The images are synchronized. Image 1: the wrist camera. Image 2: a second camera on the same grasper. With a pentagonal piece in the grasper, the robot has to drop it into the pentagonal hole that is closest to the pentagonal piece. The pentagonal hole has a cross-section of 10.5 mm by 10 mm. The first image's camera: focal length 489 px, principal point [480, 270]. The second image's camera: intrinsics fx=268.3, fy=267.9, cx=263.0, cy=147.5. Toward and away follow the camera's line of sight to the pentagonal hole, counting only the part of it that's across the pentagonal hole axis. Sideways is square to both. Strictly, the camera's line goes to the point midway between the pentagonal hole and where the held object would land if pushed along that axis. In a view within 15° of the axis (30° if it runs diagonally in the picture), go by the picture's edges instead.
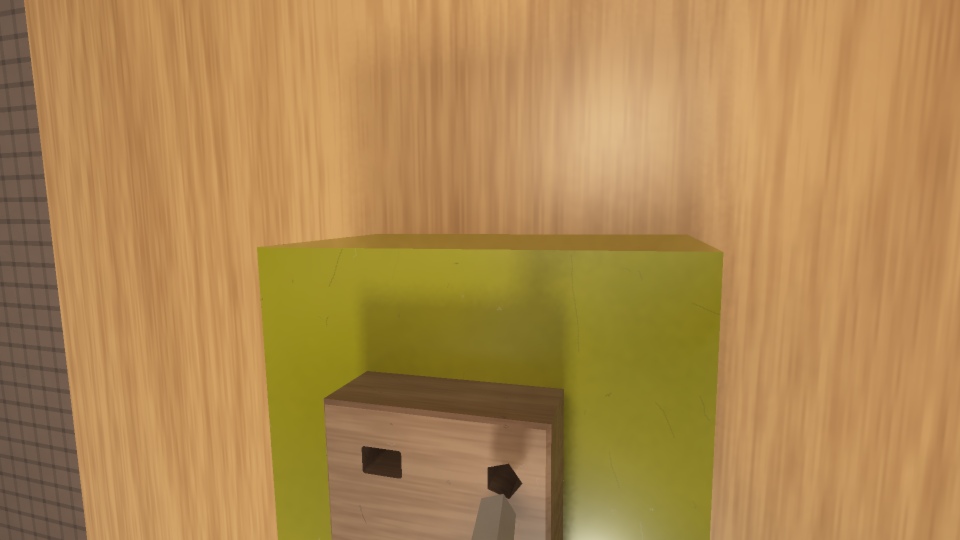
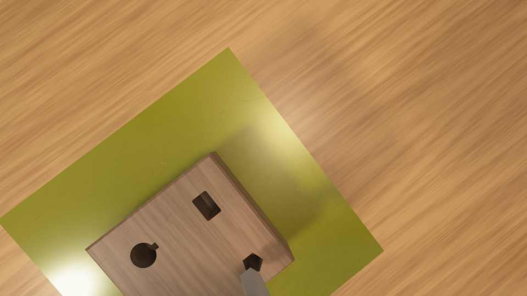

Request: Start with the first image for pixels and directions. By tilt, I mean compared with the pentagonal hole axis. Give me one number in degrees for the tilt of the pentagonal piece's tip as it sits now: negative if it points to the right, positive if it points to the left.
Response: +7°
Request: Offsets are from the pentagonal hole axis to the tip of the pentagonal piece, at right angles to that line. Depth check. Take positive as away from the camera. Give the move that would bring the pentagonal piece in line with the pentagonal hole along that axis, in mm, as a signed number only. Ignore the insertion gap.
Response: -2
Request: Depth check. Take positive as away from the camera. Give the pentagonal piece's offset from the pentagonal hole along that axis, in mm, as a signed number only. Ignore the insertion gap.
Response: +2
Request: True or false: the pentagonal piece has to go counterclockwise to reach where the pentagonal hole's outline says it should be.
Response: True.
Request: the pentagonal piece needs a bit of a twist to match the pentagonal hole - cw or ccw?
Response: ccw
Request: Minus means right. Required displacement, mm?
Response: 2 mm
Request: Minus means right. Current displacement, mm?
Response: -2 mm
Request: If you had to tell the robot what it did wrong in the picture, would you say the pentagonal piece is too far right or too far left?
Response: I'd say it's too far right.
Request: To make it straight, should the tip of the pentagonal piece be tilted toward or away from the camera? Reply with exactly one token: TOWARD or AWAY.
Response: TOWARD
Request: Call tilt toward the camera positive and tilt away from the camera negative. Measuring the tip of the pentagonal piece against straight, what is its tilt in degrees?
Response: -10°
